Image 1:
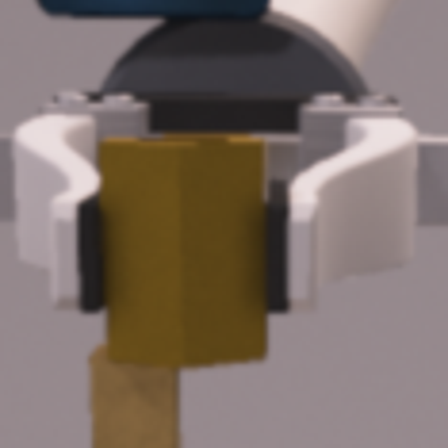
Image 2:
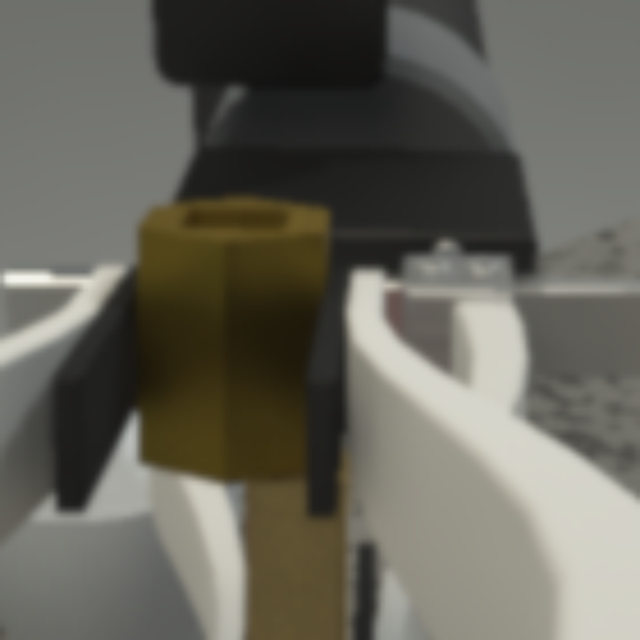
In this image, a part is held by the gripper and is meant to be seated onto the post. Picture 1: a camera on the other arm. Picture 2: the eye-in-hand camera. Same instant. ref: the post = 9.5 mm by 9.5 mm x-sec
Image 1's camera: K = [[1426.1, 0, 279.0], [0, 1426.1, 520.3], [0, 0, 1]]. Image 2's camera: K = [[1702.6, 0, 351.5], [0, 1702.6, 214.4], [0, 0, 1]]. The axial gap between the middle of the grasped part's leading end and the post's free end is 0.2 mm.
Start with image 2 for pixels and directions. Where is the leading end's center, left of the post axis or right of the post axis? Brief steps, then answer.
Leading end at [234, 450], post at [298, 464]
Gap along the axis ≈ 0.2 mm
Pushed straight on, it lands at [234, 453]
Its miss has a component of 63.9 px left
Scale that way ≈ 10.37 px/mm
Offset = 63.9 / 10.37 = 6.2 mm
Answer: left
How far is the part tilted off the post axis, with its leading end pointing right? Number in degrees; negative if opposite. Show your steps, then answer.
Leading end at [234, 450]
20 mm back along its center line: [235, 250]
If it were straight, that would be at [233, 250]
The difference has a component of 1.7 px right
At about 10.54 px/mm, that's 1.7 / 10.54 = 0.2 mm
Its back end leans asin(0.2 / 20) = 1° that way, so its leading end points left
Answer: -1
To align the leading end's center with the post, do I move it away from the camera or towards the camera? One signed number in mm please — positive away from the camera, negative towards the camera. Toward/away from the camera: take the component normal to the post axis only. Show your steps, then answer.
Image 2: leading end at [234, 450], post at [298, 464]
Image 1: leading end at [189, 353], post at [134, 350]
Let g be the gap along the axis, d the offset away from image 2's camera, and s the offset to the right in image 2
s ≈ -6.2 mm
In image 2 it looks 1.3 mm out along the axis: 0.94 g + 0.34 d + 0.01 s = 1.3
In image 1 it looks -0.4 mm out along the axis: 0.98 g - 0.18 d = -0.4
Solving: g = 0.2 mm, d = 3.4 mm
Answer: -3.4
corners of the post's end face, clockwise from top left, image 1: [98, 343], [179, 343], [173, 358], [87, 358]
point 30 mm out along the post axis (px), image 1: [126, 74]
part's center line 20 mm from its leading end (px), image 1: [184, 169]
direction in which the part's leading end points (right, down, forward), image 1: [0.01, 0.96, 0.29]
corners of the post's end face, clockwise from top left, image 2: [253, 447], [349, 449], [345, 483], [243, 481]
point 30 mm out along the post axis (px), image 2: [300, 155]
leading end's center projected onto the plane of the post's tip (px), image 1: [189, 355]
